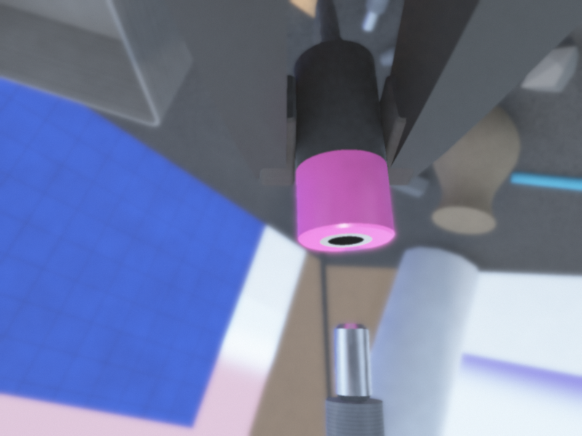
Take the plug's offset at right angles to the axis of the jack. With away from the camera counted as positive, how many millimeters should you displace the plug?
-5.1 mm

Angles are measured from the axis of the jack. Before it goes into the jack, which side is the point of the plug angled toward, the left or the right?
It's angled toward the right.

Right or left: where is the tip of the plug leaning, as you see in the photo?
right

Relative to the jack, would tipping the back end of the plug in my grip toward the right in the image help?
Yes
